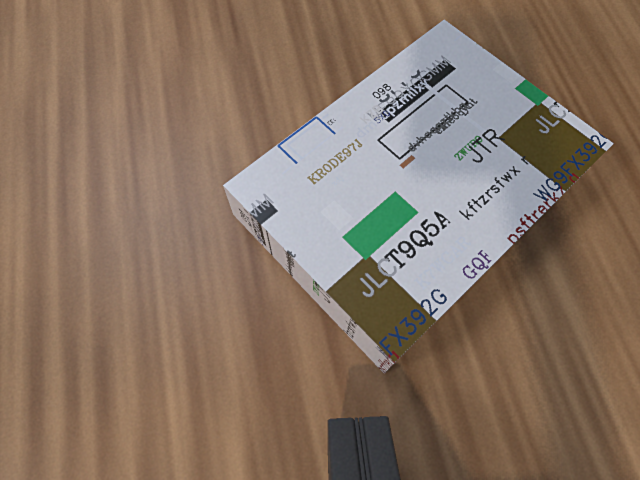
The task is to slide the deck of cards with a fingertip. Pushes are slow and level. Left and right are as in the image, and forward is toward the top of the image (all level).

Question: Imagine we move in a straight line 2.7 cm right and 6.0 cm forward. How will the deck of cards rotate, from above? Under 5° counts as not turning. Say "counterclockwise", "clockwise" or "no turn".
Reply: counterclockwise
